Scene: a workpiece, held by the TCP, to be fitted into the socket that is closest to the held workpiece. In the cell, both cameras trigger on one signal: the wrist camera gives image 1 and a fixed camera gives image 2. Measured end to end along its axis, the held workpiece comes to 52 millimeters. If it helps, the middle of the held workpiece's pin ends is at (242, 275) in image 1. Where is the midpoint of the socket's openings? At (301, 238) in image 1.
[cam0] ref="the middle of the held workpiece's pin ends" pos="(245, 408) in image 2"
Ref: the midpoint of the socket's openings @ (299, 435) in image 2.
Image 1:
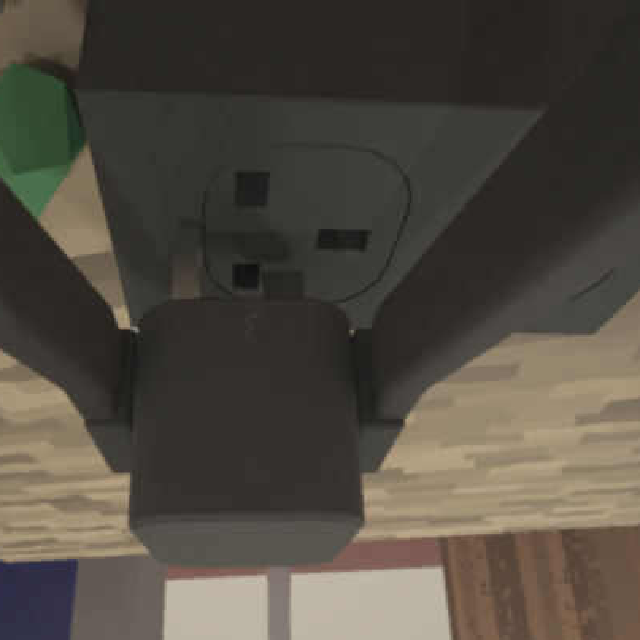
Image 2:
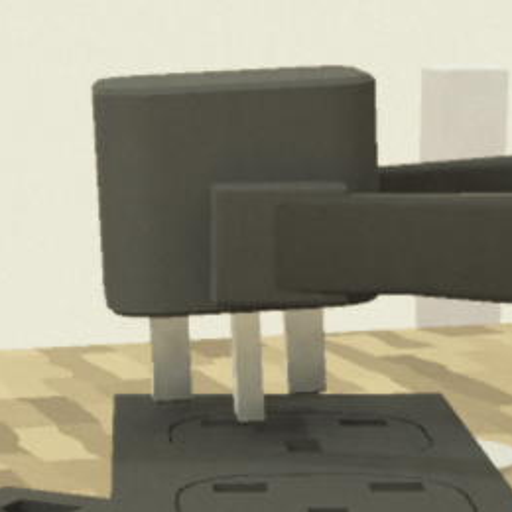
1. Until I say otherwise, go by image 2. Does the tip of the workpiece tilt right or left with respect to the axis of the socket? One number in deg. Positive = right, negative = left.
2.9
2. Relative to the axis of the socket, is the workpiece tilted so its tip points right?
Yes
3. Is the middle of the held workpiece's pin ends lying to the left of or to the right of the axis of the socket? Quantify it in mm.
8.6 mm left
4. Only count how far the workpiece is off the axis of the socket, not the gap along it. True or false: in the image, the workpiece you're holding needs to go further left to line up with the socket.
False
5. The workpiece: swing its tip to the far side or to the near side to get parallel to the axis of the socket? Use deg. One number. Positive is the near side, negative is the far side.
1.0
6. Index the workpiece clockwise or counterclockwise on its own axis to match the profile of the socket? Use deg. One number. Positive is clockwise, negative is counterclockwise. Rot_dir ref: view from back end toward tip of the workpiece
2.3
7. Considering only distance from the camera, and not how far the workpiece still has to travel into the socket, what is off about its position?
It is too far from the camera
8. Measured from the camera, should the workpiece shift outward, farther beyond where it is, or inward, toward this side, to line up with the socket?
Inward
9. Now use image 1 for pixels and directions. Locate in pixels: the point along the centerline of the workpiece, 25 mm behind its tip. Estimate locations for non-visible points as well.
(244, 395)
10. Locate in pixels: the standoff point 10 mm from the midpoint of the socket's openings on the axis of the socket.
(303, 284)
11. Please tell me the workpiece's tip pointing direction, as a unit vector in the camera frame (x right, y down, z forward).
[-0.01, -0.95, 0.32]
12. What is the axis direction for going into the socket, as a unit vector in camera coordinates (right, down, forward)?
[0.00, -0.93, 0.37]
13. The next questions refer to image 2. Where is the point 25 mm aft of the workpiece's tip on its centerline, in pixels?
(238, 253)
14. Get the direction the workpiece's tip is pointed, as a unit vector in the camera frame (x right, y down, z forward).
[0.05, 0.97, 0.24]
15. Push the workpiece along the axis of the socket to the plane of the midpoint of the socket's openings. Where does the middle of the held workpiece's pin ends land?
(244, 422)
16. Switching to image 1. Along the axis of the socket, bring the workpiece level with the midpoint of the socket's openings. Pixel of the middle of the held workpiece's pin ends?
(242, 266)
